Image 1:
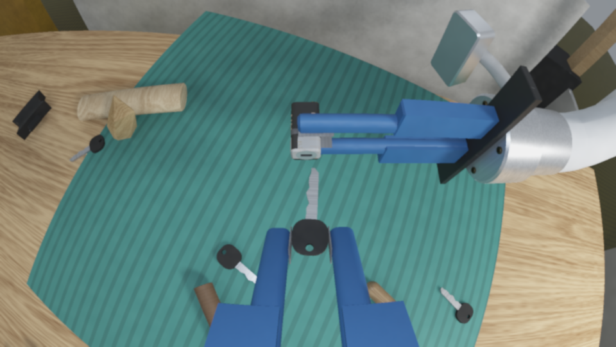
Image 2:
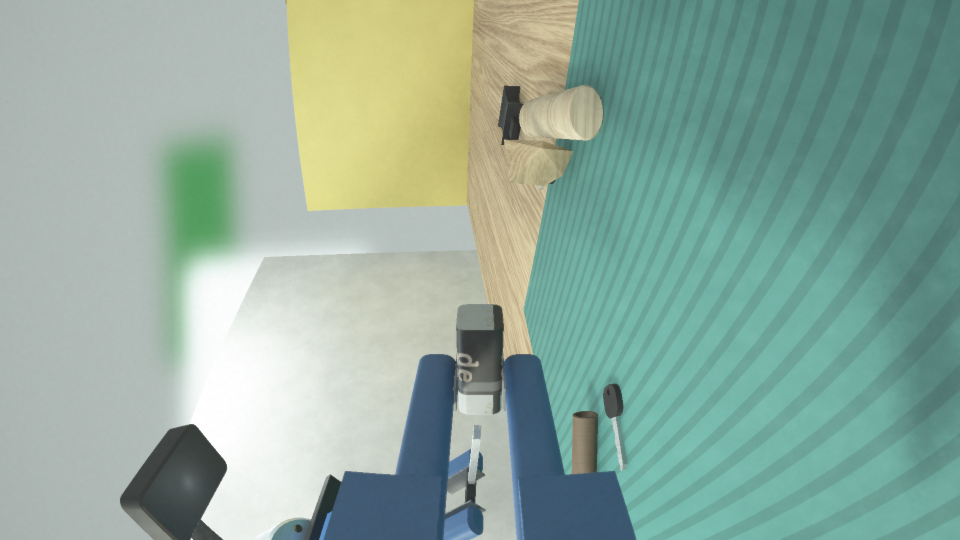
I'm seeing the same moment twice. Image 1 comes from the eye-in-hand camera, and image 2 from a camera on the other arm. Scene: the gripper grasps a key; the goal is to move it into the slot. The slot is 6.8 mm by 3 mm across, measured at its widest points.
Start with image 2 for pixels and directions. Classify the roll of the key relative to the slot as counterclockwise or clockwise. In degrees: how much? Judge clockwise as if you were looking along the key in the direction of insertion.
0.0 deg

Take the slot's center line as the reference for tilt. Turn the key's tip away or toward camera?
away

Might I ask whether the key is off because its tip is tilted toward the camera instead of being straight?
Yes

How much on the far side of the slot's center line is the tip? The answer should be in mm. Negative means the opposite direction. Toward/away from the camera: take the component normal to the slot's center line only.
-3.8

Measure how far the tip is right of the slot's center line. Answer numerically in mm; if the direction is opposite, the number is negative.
-0.3

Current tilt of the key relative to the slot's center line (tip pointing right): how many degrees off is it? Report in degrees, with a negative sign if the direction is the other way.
+4.5

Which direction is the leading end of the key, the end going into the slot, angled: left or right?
right

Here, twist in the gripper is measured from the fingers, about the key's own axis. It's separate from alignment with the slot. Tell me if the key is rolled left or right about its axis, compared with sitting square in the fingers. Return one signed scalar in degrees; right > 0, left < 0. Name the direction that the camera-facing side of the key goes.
+0.1
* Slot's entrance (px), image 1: (306, 155)
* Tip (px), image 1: (313, 169)
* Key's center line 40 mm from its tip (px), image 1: (309, 238)
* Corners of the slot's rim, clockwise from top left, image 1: (300, 154), (312, 154), (312, 156), (300, 156)
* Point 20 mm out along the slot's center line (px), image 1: (306, 188)
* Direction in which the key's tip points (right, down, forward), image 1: [0.05, -0.90, 0.43]
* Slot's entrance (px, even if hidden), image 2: (478, 401)
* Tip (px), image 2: (477, 427)
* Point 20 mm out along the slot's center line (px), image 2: (478, 441)
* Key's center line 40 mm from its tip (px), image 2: (470, 492)
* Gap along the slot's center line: 8.8 mm
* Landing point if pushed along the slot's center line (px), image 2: (477, 408)
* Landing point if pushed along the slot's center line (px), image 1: (313, 155)
